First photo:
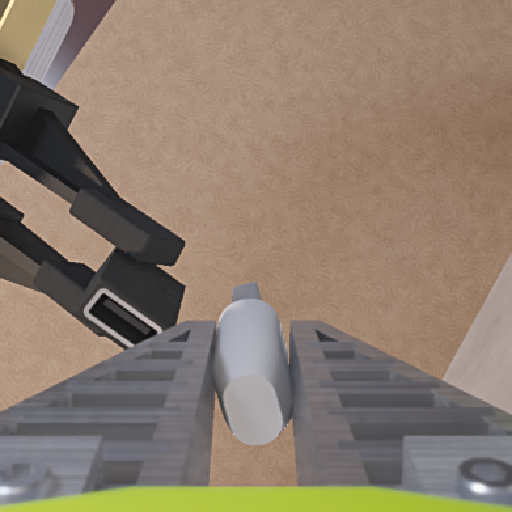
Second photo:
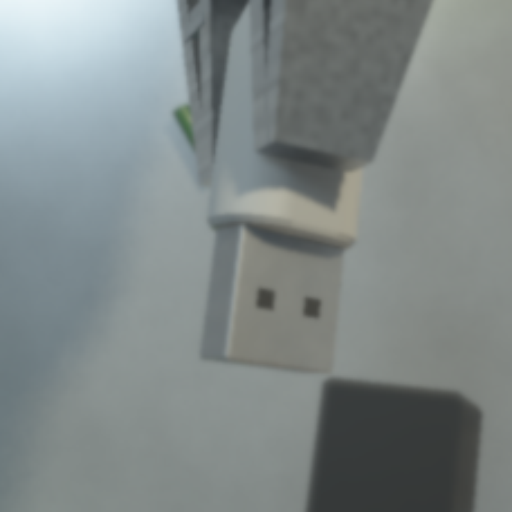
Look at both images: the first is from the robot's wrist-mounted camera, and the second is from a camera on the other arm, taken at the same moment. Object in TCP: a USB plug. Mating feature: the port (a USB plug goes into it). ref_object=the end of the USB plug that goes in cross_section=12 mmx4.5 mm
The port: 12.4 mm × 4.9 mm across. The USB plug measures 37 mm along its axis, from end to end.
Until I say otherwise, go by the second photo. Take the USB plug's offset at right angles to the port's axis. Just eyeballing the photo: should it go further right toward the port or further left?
It should go further right.
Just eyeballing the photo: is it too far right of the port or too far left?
It's too far left.
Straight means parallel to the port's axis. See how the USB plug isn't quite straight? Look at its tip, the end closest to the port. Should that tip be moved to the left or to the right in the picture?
Left
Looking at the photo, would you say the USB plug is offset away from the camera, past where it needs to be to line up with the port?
Yes
